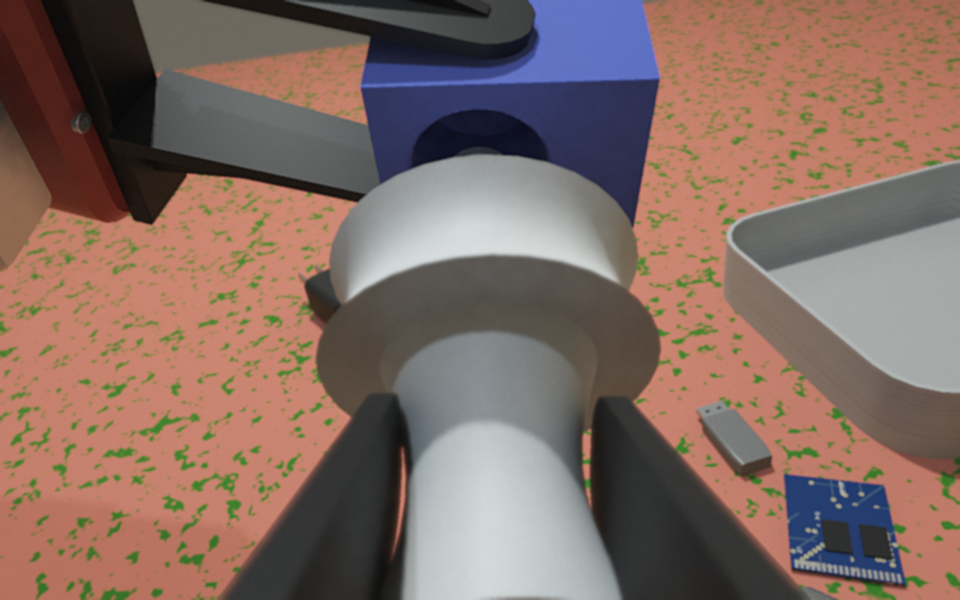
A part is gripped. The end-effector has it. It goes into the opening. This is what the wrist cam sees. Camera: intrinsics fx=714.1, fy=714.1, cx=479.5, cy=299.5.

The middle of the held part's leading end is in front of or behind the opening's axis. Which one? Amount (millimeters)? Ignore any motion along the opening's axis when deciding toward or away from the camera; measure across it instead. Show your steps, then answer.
Tip at (478, 172), opening at (479, 168)
Gap along the axis ≈ 3.4 mm
Pushed straight in, it lands at (479, 160)
Its miss has a component of 8.0 px toward the viewer
Scale that way ≈ 4.13 px/mm
Offset = 8.0 / 4.13 = 1.9 mm
Answer: In front, 1.9 mm
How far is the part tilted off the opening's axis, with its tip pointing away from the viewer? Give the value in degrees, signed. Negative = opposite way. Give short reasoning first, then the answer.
Tip at (478, 172)
50 mm back along its center line: (491, 410)
If it were straight, that would be at (472, 415)
The difference has a component of 5.1 px toward the viewer
At about 3.58 px/mm, that's 5.1 / 3.58 = 1.4 mm
Its rear end leans asin(1.4 / 50) = 2° that way, so its tip points away from the viewer
Answer: 2
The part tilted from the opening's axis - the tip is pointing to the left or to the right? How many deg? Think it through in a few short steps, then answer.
Tip at (478, 172)
50 mm back along its center line: (491, 410)
If it were straight, that would be at (472, 415)
The difference has a component of 17.8 px to the right
At about 7.25 px/mm, that's 17.8 / 7.25 = 2.5 mm
Its rear end leans asin(2.5 / 50) = 3° that way, so its tip points to the left
Answer: Left, 3 deg
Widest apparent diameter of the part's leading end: 63 px
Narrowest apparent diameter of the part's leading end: 49 px
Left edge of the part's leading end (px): (447, 172)
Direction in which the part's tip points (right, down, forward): [-0.03, -0.77, 0.64]
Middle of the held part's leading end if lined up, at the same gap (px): (479, 180)
